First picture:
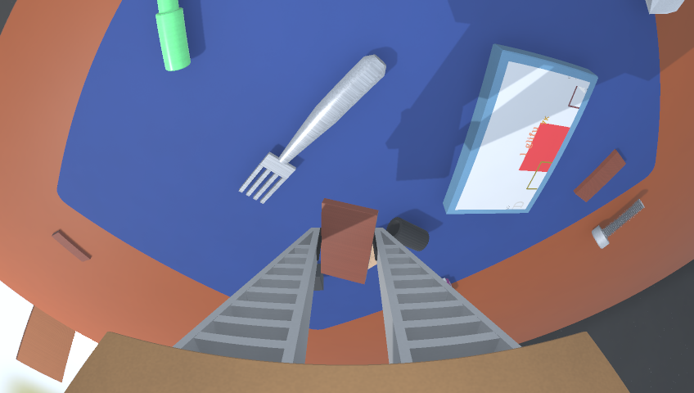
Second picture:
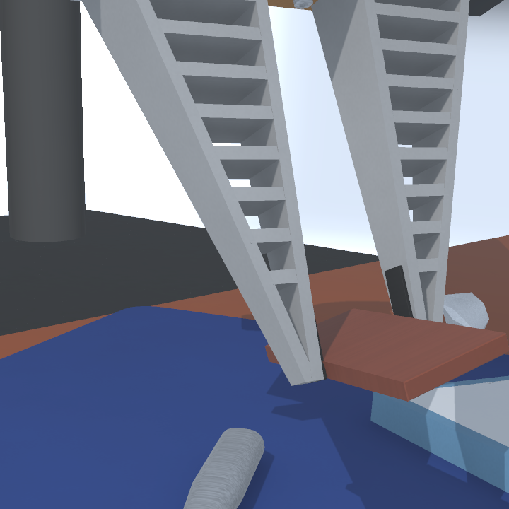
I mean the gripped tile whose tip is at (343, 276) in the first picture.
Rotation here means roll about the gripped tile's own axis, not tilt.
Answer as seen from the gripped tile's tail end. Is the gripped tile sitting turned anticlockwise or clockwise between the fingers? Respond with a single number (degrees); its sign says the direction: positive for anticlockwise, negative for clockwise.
-15
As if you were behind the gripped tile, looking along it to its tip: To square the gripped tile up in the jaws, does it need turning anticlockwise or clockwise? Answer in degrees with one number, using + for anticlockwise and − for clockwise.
15
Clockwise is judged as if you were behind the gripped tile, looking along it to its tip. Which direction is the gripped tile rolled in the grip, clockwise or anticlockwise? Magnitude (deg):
clockwise, 15 degrees
